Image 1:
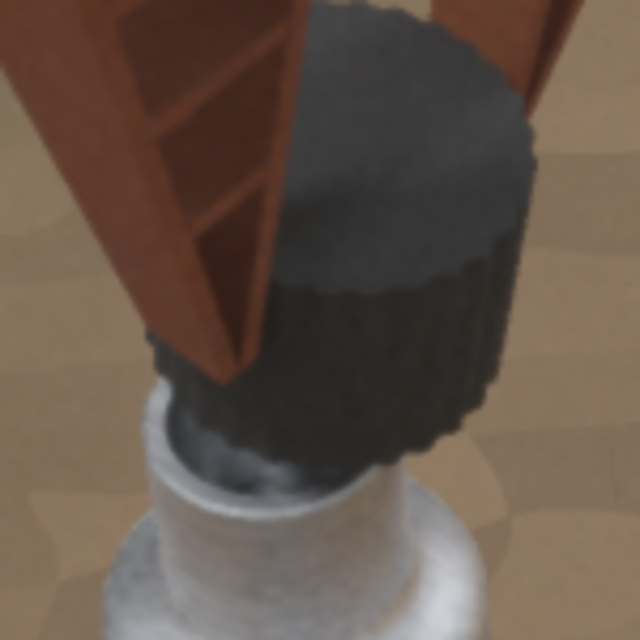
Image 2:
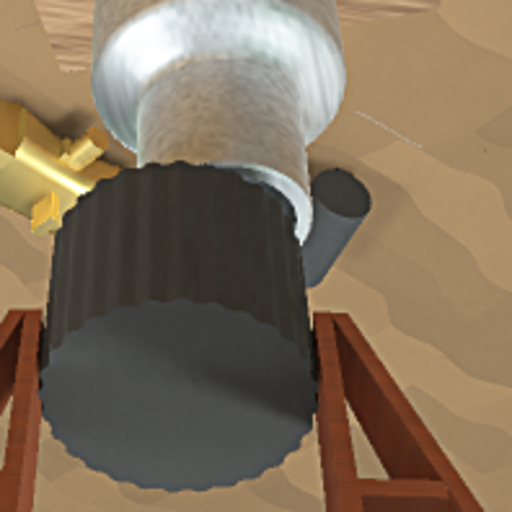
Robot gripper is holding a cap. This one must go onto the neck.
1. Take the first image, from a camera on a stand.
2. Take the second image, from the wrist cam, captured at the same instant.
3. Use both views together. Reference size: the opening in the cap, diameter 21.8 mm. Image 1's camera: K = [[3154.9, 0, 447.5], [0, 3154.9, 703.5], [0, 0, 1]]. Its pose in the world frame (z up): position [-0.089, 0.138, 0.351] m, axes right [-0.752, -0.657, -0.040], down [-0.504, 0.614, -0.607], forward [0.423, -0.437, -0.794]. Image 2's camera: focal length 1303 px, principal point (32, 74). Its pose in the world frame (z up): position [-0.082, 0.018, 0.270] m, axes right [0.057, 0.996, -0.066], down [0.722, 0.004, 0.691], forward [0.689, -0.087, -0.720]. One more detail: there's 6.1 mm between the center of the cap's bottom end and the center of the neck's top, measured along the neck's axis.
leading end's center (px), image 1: (325, 325)
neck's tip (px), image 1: (270, 415)
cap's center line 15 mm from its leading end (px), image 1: (338, 196)
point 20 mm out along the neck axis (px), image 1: (247, 226)
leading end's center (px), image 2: (175, 258)
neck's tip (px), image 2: (224, 222)
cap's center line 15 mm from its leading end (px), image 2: (176, 357)
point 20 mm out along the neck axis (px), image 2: (231, 371)
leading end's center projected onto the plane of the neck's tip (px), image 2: (175, 215)
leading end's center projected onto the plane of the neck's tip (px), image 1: (331, 381)
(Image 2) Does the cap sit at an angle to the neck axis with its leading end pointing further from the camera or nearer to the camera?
further
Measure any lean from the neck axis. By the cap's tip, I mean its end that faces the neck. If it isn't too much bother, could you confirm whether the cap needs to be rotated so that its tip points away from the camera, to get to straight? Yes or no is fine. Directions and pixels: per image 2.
No
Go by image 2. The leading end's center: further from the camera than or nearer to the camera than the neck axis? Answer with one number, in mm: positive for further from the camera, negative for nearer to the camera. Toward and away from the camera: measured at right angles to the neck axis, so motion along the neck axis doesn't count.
-1
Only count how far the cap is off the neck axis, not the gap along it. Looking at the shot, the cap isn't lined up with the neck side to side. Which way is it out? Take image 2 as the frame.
Left
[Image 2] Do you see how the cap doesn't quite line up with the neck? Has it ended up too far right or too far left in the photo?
It's ended up too far left.
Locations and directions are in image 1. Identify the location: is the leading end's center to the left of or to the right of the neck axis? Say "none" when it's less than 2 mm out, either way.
right
